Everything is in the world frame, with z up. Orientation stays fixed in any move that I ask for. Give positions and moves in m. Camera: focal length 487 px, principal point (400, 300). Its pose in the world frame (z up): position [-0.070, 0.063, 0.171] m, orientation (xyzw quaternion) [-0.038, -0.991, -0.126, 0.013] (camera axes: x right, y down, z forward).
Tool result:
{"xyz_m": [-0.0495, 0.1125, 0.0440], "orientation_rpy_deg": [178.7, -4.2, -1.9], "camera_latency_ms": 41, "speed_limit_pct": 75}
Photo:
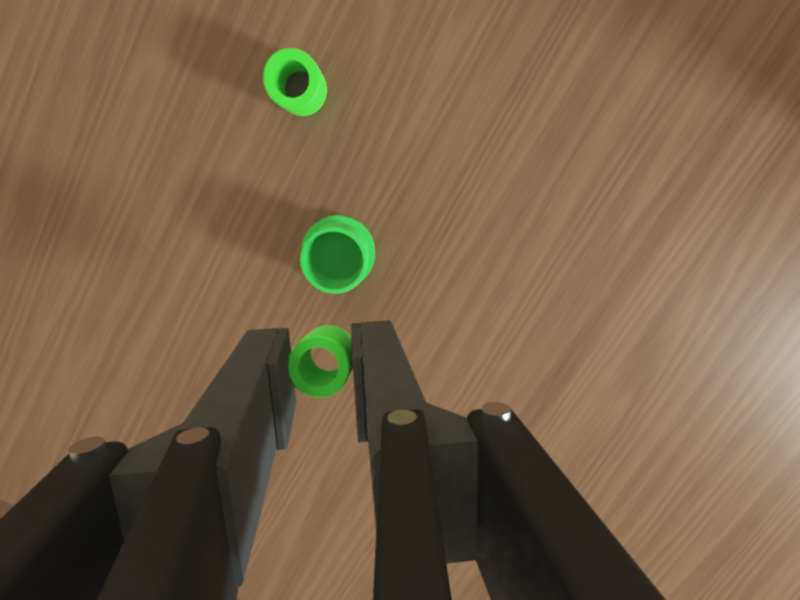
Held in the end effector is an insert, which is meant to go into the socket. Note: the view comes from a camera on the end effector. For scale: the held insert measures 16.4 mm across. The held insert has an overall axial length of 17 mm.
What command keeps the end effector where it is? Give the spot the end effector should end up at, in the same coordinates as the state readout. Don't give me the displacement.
[-0.0495, 0.1125, 0.0440]

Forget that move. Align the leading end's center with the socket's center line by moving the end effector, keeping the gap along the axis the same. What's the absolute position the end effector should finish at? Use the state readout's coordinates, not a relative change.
[-0.0519, 0.0883, 0.0440]
